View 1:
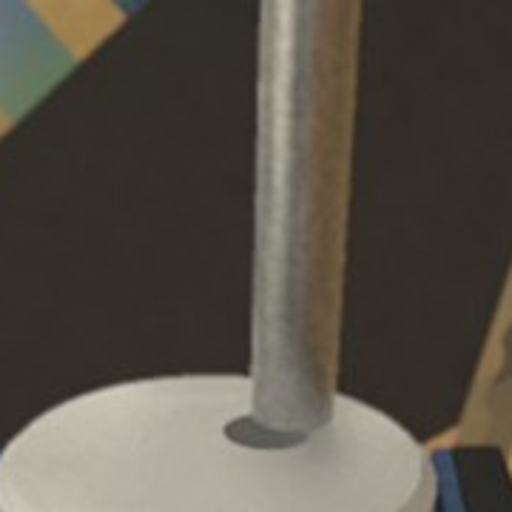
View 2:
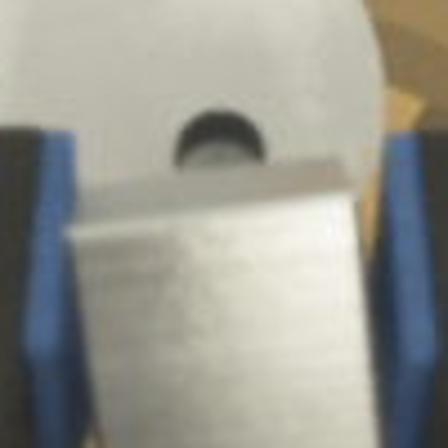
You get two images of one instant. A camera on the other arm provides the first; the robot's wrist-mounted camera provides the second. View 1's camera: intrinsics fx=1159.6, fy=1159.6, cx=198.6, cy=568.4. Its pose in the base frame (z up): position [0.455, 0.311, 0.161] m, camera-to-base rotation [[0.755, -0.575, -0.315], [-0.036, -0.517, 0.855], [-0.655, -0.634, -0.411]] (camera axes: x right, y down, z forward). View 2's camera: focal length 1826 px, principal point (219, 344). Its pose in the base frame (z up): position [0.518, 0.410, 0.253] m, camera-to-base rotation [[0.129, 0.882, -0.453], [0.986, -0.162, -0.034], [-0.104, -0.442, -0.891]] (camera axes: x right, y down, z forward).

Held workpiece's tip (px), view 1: (292, 414)
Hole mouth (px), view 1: (267, 431)
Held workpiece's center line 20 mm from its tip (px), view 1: (302, 184)
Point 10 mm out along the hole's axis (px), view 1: (270, 324)
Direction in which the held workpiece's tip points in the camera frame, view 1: [0.00, 0.86, 0.52]
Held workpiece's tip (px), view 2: (220, 185)
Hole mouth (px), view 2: (220, 156)
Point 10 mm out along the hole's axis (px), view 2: (221, 174)
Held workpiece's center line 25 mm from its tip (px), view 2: (222, 241)
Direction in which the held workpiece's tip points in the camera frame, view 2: [-0.01, -0.24, 0.97]
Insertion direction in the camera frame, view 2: [-0.01, -0.24, 0.97]
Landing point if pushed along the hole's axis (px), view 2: (220, 181)
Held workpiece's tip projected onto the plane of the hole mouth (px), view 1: (291, 432)
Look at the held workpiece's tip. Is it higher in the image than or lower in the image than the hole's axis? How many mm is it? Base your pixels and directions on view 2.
2.2 mm lower
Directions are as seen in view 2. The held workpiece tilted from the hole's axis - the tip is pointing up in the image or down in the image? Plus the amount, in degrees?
0.0 deg
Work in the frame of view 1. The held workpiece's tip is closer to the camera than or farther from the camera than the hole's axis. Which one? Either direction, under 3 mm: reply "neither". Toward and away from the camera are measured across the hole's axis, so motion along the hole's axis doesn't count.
neither
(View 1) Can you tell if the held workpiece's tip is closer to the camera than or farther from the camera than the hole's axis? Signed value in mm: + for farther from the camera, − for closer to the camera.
-0.1
